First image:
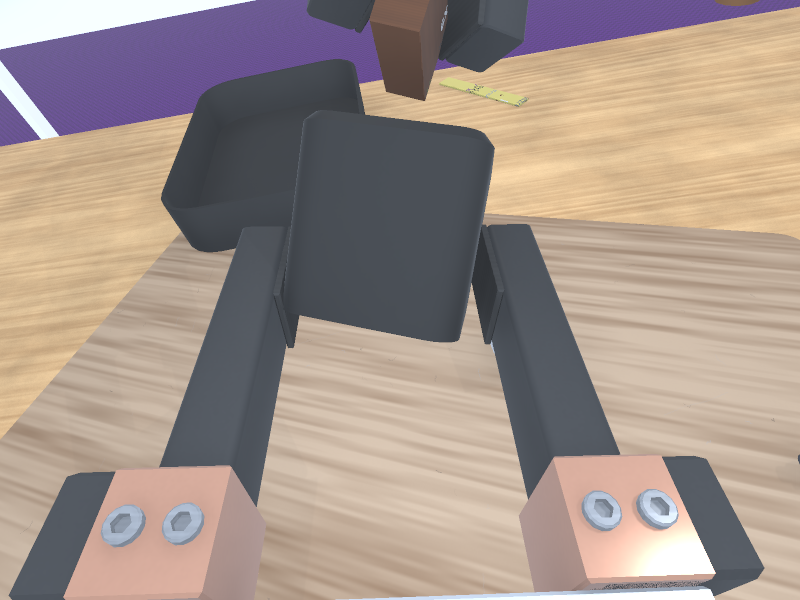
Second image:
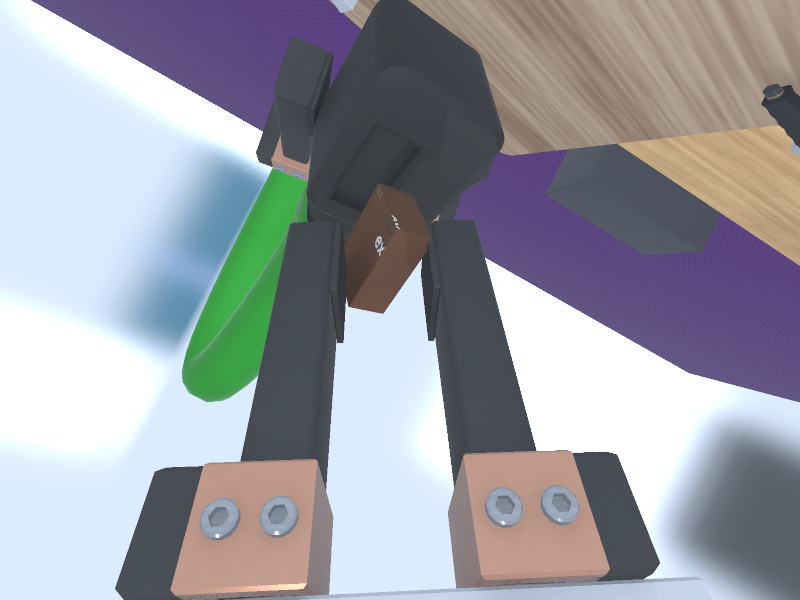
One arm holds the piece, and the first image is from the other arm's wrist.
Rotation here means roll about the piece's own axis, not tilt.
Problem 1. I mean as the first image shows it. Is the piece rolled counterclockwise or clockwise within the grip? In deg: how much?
29 deg counterclockwise
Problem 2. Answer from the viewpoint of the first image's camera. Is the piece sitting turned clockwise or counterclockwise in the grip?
counterclockwise
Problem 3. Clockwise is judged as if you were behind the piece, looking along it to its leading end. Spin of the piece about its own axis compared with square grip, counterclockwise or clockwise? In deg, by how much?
29 deg clockwise
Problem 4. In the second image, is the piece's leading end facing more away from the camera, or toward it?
away
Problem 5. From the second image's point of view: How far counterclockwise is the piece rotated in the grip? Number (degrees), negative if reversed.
-29
